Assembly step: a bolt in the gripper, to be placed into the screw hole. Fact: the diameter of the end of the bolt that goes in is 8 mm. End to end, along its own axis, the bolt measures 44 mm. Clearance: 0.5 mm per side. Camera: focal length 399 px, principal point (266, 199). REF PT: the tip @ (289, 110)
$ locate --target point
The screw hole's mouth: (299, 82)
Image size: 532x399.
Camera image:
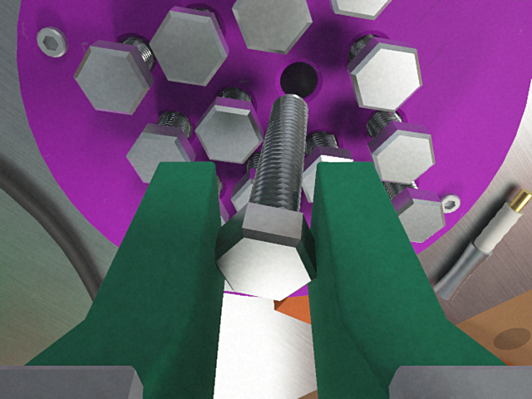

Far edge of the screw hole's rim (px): (302, 100)
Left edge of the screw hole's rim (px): (280, 85)
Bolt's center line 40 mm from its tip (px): (267, 247)
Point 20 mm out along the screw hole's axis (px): (306, 115)
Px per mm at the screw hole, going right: 4.3
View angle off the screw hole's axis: 19 degrees
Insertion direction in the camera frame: [0.00, -0.57, 0.82]

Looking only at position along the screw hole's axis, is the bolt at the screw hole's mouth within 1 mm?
No
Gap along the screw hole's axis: 11.9 mm
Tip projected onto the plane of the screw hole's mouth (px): (287, 91)

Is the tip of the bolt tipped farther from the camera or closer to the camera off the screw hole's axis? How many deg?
Closer, 4 degrees

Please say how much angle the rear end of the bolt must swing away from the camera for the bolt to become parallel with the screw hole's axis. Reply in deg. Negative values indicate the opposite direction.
-4

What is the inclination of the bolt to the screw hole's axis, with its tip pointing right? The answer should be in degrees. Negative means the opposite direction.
+8

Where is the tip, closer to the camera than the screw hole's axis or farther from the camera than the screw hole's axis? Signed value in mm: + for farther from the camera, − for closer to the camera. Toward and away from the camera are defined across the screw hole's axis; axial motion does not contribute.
+1.6

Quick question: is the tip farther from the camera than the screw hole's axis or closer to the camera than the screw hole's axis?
Farther

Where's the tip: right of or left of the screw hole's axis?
Left

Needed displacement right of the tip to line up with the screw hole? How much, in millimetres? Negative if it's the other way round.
+3.0
